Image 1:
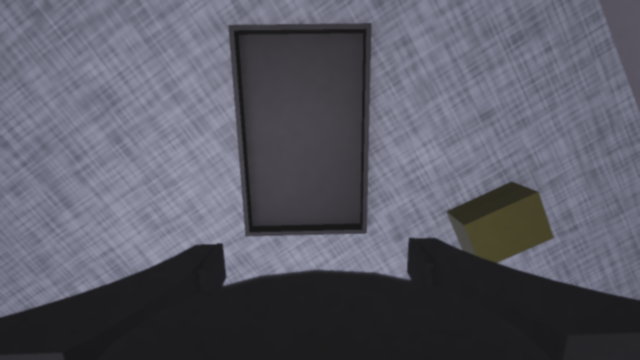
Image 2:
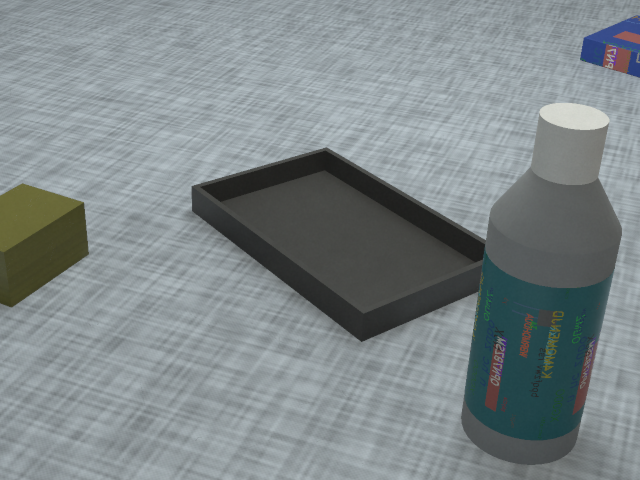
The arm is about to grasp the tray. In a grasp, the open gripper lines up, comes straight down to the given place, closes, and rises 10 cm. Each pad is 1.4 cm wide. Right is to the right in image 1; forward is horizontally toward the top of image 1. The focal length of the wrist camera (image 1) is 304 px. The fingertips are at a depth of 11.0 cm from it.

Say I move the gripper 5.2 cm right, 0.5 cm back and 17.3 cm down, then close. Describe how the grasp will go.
It's held firmly, and lifts cleanly.
